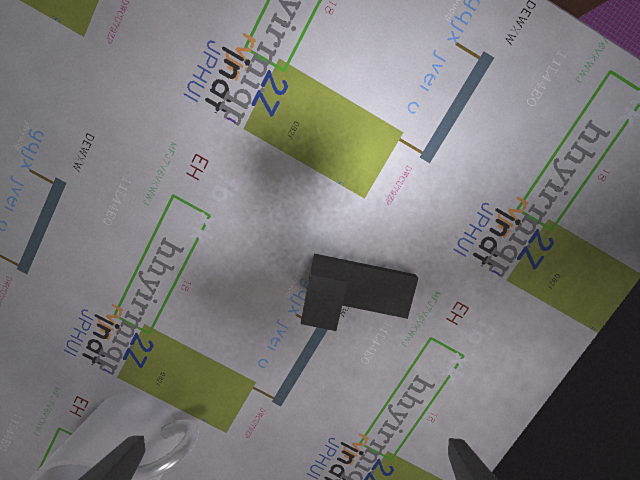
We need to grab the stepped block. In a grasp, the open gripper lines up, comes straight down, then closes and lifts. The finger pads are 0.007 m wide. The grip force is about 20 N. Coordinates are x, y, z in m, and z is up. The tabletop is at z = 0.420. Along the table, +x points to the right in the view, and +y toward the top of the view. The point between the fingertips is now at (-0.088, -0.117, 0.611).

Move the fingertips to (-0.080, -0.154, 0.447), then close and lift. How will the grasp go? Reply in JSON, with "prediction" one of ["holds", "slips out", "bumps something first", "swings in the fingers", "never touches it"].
{"prediction": "never touches it"}
